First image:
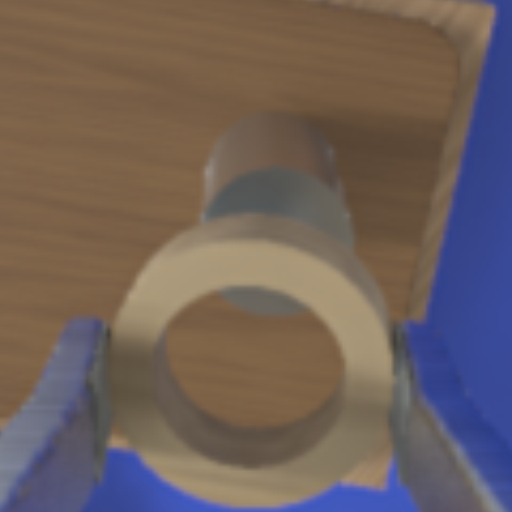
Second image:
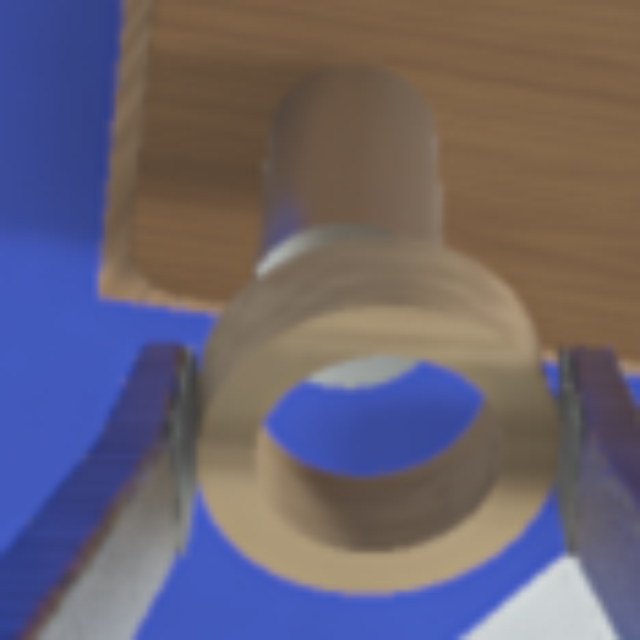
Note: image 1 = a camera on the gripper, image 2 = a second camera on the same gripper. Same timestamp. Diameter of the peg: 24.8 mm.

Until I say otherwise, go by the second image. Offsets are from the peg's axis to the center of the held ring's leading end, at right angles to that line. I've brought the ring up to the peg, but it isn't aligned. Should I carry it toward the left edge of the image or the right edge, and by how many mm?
The left edge, 3 mm
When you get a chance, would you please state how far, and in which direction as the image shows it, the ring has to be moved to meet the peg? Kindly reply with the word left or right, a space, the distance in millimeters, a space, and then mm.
left 3 mm
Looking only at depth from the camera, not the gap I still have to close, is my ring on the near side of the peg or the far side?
It's on the near side.
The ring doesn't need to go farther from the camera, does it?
Yes, it does.
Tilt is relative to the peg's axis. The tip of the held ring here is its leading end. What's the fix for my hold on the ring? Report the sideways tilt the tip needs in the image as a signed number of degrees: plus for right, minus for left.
5°
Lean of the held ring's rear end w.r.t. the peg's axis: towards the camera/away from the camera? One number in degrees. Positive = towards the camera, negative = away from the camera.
0
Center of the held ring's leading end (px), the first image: [256, 343]
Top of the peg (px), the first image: [275, 243]
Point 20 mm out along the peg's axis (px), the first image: [278, 283]
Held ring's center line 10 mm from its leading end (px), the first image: [250, 370]
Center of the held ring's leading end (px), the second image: [370, 383]
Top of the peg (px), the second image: [347, 308]
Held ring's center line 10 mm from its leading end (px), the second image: [377, 439]
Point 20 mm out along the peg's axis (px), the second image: [344, 402]
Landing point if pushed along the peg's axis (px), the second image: [371, 260]
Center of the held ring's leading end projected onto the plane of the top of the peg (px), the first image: [256, 285]
